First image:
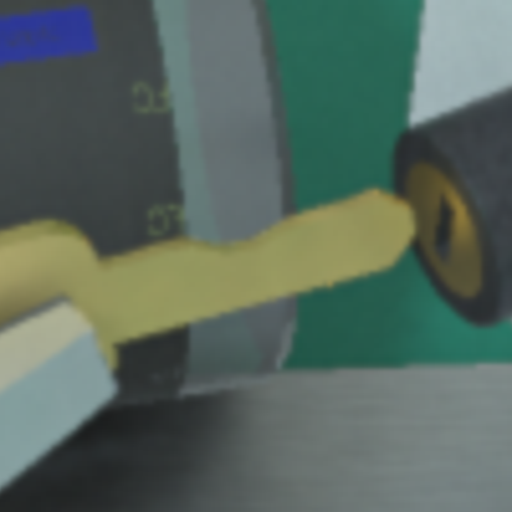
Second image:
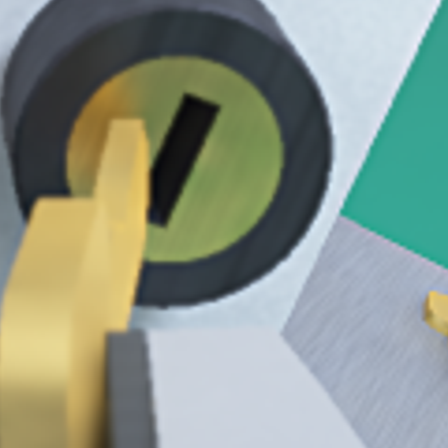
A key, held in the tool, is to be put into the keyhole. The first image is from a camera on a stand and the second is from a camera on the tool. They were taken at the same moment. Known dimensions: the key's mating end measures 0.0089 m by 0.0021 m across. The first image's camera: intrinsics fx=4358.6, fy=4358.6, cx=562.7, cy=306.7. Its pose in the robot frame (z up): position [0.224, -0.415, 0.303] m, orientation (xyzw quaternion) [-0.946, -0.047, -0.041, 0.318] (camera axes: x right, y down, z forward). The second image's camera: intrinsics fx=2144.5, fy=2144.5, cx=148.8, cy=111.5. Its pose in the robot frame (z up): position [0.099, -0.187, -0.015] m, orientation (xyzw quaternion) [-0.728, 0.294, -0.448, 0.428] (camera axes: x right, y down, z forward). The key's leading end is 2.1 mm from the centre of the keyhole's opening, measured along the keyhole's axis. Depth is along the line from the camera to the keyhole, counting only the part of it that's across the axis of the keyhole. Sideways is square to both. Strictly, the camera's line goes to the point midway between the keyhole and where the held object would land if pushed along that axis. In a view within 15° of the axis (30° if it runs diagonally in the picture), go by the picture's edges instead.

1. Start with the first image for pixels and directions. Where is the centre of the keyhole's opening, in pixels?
[444, 229]
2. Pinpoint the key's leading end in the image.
[410, 217]
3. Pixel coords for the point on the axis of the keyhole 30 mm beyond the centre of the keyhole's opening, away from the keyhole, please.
[190, 336]
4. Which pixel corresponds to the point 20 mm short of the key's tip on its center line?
[226, 267]
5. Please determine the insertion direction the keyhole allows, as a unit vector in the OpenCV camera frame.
[0.84, -0.37, 0.39]
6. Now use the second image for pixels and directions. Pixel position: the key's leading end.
[131, 161]
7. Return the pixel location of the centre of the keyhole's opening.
[175, 160]
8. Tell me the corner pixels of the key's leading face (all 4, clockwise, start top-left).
[116, 142], [146, 142], [147, 180], [116, 179]
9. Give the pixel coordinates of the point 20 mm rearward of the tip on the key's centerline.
[105, 266]
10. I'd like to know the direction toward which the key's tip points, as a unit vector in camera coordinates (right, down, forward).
[0.07, -0.29, 0.96]
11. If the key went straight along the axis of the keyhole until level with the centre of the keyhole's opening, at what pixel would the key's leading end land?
[128, 150]
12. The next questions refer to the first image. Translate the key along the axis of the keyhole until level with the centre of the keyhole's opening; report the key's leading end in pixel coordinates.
[427, 210]
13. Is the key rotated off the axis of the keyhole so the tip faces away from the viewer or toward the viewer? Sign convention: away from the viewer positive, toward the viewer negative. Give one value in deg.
-9
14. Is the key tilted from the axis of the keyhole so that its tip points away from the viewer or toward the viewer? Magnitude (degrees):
toward, 9 degrees
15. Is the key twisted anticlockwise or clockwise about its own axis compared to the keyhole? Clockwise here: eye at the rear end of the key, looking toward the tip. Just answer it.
anticlockwise
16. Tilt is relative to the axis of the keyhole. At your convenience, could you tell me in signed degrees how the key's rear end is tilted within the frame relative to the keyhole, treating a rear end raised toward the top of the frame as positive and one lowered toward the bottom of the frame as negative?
+7°
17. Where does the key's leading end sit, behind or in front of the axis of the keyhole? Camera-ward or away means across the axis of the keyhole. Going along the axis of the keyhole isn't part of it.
behind
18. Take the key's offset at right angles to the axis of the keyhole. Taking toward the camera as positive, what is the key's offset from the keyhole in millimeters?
-2.2 mm
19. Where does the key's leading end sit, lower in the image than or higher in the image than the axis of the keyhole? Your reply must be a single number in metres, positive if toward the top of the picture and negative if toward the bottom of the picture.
0.0025
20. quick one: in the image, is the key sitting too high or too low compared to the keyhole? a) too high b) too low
a
